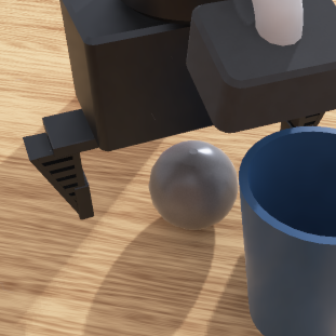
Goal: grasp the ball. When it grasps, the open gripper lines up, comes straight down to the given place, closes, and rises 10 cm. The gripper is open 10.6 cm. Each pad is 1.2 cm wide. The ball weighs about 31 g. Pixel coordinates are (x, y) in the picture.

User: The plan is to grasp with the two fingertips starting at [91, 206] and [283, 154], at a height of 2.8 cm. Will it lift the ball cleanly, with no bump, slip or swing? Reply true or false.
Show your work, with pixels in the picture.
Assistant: Way in: clear.
The fingers overlap it by 1.8 cm from their tips.
Width at the pads: 4.4 cm
Once gripped, the pads press on it about 10° from head-on.
Weight: about 31 g
Center of mass: [193, 185], 0.1 cm horizontally from the middle of where it's gripped
The pads can hold that.
Answer: true
